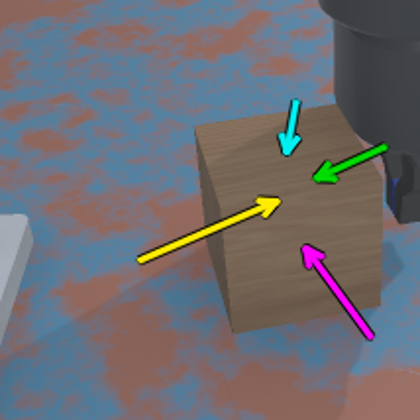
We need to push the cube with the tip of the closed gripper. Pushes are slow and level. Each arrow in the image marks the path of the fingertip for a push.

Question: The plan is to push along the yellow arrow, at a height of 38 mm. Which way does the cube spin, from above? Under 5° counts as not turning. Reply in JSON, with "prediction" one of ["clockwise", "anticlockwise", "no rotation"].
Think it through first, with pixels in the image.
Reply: The push goes from [140, 260] to [276, 201].
In the image, it goes mostly right.
The center of mass is at [286, 215]. Projected to the push's height, it's at [285, 198].
The push's line passes through the center of mass.
Pushing right, through the center of mass, slides it with almost no turn.
Answer: {"prediction": "no rotation"}
